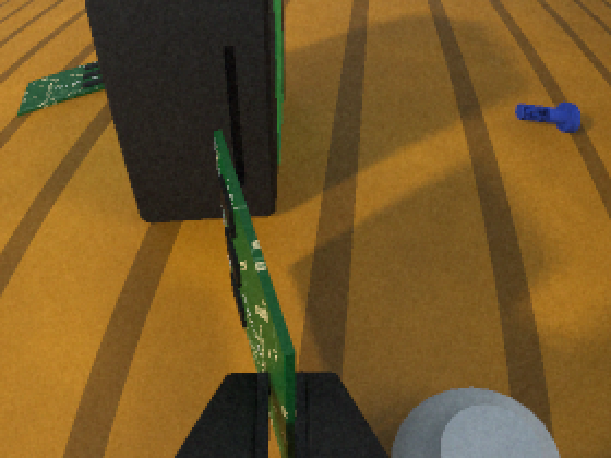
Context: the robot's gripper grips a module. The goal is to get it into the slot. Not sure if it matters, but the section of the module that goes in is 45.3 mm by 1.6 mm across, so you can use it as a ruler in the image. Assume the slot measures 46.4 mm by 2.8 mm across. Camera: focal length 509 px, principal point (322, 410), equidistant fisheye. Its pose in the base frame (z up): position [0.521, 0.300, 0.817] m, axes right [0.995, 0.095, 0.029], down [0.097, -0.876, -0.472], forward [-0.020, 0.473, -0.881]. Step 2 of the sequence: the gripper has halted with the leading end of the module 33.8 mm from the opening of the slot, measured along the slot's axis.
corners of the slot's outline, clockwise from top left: (223, 46), (234, 45), (246, 186), (237, 186)
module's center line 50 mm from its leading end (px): (278, 389)
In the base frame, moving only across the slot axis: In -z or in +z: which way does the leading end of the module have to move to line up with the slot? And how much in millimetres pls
+z, 6 mm
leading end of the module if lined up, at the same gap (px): (222, 193)
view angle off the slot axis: 30 degrees
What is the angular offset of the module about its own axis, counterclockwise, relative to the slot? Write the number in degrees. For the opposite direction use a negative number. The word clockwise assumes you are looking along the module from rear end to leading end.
-1
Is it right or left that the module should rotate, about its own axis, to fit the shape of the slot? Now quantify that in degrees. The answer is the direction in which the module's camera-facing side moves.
left, 1 degree
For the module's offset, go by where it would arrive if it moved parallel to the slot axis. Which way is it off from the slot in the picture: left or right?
Right
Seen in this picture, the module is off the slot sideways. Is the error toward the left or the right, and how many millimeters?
Toward the right, 1 mm
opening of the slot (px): (235, 121)
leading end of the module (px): (226, 212)
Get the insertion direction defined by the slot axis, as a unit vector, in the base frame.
[-0.13, 0.99, 0.00]
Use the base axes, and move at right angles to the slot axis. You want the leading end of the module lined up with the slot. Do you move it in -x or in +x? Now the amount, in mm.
0 mm
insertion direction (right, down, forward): [-0.04, -0.88, 0.47]
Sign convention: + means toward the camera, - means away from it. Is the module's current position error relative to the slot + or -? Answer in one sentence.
The error is -.
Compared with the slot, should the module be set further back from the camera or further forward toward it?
Further forward
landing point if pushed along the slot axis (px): (237, 138)
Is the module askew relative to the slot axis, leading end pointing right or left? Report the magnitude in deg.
left, 15 degrees
